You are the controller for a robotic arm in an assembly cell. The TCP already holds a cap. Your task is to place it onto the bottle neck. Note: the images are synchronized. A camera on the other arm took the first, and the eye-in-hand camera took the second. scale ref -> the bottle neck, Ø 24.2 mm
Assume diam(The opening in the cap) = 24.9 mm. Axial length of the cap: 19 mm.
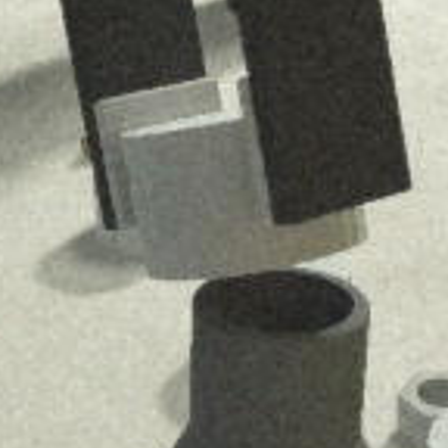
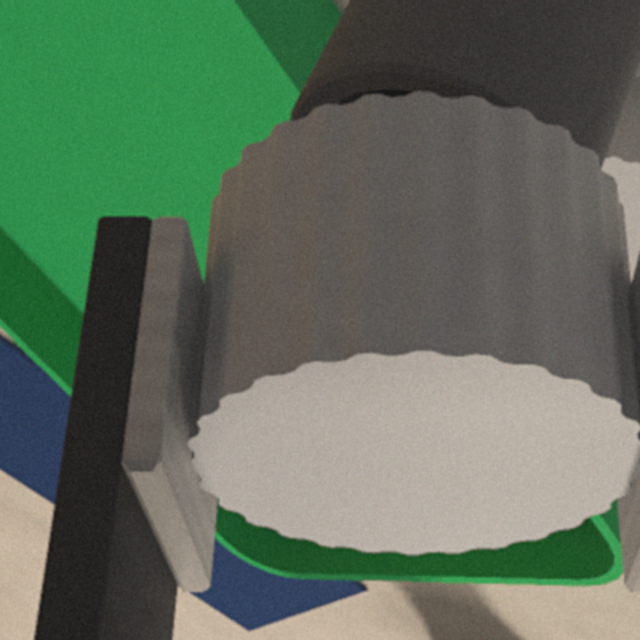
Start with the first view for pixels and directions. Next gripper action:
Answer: Tilt the cap's back end 13° right and 15° to the near side, pivoting on its leading end. Shift the cap 3.3 mm right and 1.1 mm to the far side. Then guide it straight on.
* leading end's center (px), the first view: (257, 255)
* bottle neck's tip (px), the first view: (280, 300)
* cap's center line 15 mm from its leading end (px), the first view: (237, 144)
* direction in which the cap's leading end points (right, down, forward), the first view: [0.19, 0.97, 0.13]
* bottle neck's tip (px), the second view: (430, 184)
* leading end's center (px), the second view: (417, 233)
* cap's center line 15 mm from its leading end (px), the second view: (417, 414)
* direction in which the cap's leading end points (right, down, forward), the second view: [0.00, -0.87, 0.49]
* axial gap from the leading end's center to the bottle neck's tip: 7.0 mm
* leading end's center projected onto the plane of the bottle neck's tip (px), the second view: (448, 162)
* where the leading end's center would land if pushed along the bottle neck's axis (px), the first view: (256, 302)
